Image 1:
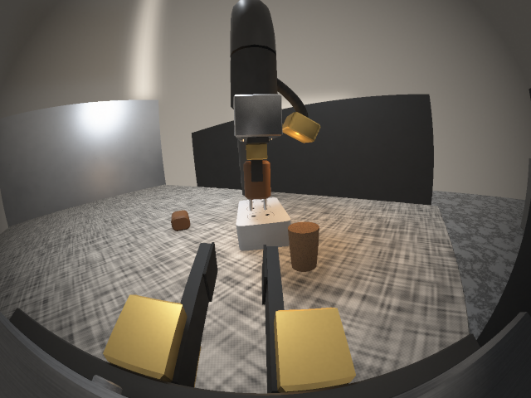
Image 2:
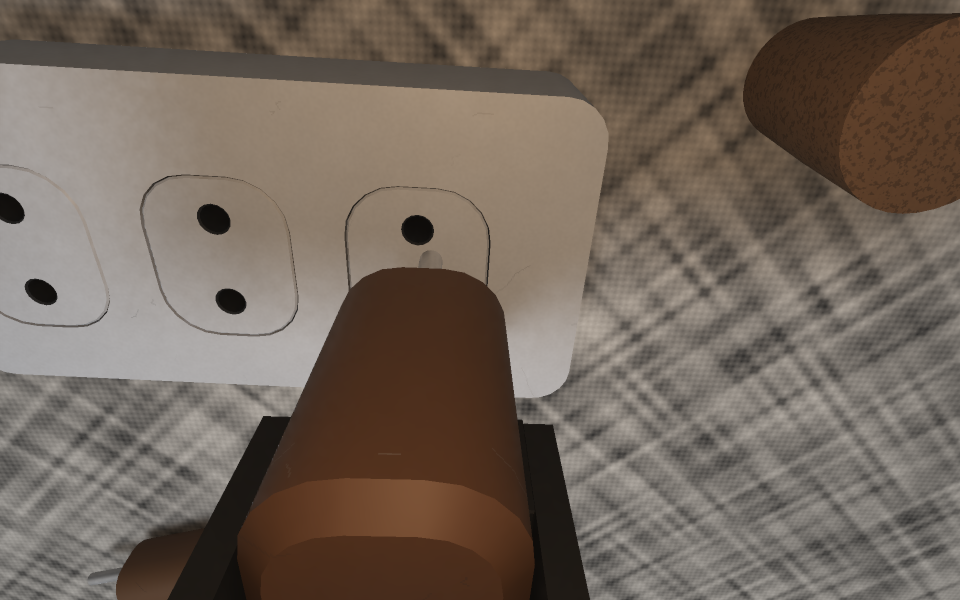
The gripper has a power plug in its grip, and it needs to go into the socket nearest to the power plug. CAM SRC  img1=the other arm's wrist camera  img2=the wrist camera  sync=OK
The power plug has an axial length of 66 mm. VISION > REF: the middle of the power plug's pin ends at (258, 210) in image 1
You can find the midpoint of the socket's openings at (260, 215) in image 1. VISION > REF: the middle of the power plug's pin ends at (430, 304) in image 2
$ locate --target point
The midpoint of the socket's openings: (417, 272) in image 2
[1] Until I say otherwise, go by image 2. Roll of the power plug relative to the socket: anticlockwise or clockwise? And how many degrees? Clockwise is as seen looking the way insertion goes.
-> 0.0°
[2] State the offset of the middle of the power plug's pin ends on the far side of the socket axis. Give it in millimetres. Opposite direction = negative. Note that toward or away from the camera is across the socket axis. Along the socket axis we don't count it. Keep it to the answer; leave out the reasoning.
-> +1.9
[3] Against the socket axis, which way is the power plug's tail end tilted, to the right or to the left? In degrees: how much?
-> 0.8° right
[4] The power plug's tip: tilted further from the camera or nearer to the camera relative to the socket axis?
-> further
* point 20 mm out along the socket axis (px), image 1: (259, 201)
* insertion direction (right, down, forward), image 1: [0.08, 0.97, 0.22]
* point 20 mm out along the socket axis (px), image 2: (405, 324)
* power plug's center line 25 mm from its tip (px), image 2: (420, 377)
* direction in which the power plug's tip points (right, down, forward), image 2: [-0.02, -0.46, 0.89]
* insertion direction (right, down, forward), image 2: [0.01, -0.50, 0.86]
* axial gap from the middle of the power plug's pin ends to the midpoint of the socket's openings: 8.5 mm
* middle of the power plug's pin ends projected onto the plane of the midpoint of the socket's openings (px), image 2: (434, 283)
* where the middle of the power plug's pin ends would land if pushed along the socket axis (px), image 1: (258, 216)
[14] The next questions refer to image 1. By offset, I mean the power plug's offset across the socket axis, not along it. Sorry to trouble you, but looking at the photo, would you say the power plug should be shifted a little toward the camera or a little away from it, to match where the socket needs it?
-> away
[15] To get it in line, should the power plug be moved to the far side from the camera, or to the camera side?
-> To the far side from the camera, 3.5 mm.
